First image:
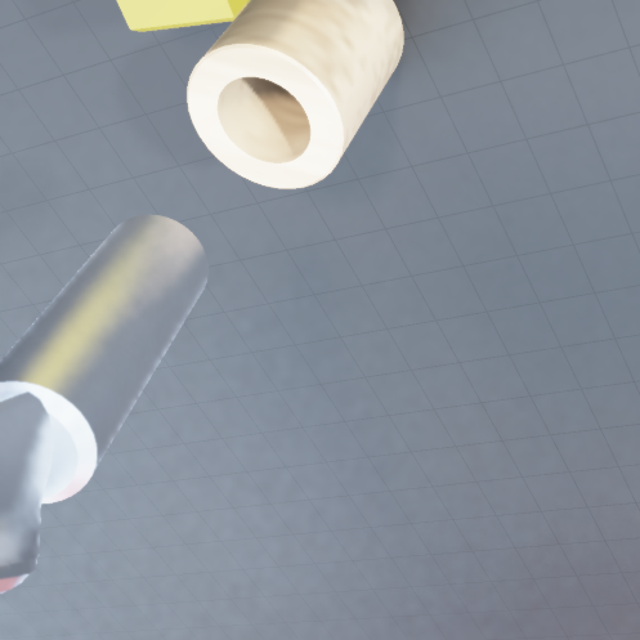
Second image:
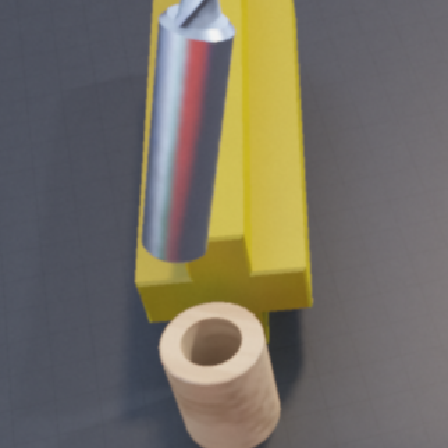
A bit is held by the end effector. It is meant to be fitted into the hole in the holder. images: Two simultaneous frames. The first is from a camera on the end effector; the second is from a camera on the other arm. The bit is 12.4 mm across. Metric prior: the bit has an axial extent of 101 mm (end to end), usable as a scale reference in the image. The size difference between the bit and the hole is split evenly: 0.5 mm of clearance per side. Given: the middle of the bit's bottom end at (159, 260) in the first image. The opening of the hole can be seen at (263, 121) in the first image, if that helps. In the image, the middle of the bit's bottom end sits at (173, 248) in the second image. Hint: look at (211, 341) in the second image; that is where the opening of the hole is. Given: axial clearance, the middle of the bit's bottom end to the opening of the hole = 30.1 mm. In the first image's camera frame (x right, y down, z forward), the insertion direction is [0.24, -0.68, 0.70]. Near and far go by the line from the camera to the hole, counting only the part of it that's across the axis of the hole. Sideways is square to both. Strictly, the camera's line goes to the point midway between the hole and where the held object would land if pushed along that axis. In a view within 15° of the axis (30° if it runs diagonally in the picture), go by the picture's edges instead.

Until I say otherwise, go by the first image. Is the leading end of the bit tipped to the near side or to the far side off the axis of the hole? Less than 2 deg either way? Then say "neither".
far side
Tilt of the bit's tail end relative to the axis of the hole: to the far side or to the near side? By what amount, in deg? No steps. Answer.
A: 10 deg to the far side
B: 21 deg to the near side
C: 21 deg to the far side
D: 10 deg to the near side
B
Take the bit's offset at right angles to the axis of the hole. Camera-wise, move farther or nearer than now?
Nearer
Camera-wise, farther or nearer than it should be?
Farther
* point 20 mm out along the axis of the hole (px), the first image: (203, 205)
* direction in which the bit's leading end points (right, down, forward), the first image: [0.01, -0.46, 0.89]
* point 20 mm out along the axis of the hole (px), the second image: (192, 280)
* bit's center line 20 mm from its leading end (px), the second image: (183, 155)
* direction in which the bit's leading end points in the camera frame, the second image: [-0.22, 0.74, 0.64]
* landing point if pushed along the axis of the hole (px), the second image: (203, 345)
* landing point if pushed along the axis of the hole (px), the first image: (255, 126)
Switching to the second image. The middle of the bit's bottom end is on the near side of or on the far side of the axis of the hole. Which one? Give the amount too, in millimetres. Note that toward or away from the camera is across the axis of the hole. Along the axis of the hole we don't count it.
0.4 mm to the near side
